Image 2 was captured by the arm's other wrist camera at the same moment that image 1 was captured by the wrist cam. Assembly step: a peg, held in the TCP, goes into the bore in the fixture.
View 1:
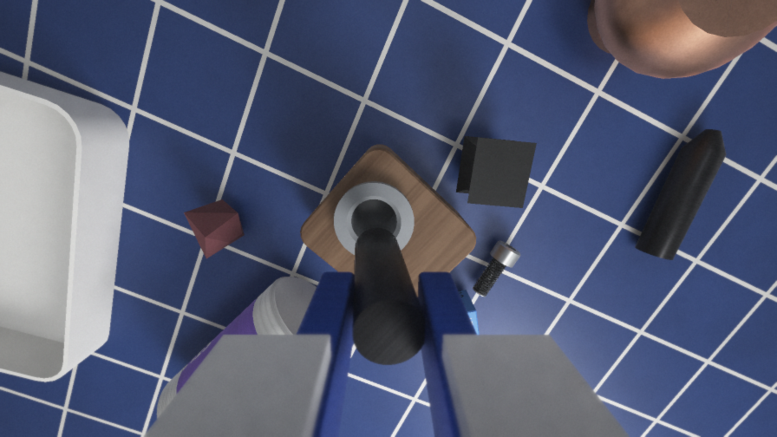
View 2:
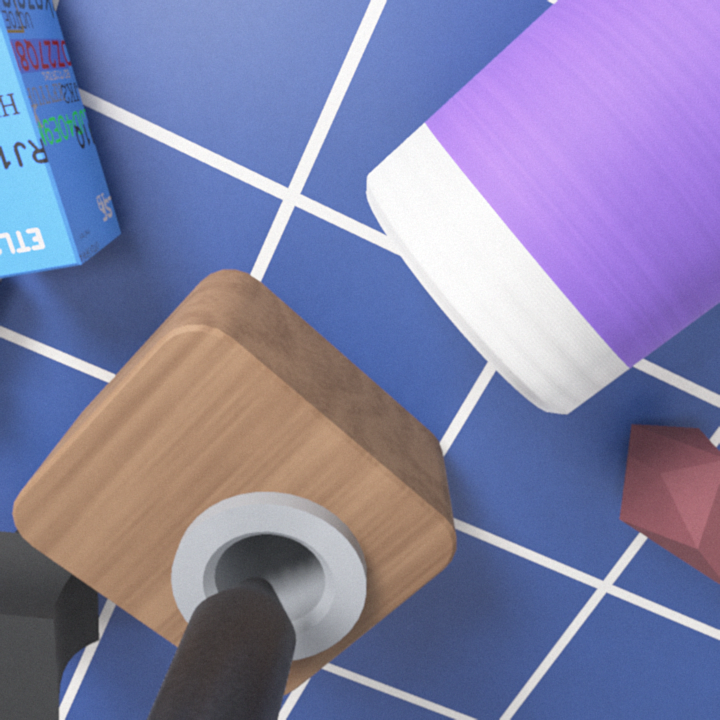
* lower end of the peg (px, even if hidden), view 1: [375, 240]
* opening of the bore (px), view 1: [373, 222]
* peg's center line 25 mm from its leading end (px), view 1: [378, 260]
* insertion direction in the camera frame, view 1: [0.00, -0.28, 0.96]
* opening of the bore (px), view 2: [268, 586]
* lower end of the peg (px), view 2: [257, 590]
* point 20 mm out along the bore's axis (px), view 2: [254, 661]
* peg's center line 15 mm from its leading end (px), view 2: [237, 649]
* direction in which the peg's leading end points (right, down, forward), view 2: [0.10, -0.40, 0.91]
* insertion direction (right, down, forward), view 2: [0.02, -0.39, 0.92]
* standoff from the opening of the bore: 9 mm
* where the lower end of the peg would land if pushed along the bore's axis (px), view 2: [263, 562]
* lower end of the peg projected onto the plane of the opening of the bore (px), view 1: [376, 234]
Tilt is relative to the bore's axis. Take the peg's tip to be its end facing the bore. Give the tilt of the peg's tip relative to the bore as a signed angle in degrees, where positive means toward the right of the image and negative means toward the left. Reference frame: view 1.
-5°
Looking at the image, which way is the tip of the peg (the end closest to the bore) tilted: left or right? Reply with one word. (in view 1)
left
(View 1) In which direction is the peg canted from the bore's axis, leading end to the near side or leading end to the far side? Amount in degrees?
far side, 1°
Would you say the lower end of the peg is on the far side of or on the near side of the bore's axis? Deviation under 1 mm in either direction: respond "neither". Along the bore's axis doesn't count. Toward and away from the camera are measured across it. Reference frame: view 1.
far side
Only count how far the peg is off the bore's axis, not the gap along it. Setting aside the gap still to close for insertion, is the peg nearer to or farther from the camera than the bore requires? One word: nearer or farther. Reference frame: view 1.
farther
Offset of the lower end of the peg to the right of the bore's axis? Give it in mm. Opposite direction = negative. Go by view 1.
2
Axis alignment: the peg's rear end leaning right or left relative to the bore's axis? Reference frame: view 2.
left
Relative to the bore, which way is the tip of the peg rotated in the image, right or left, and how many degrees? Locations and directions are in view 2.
Right, 5 degrees
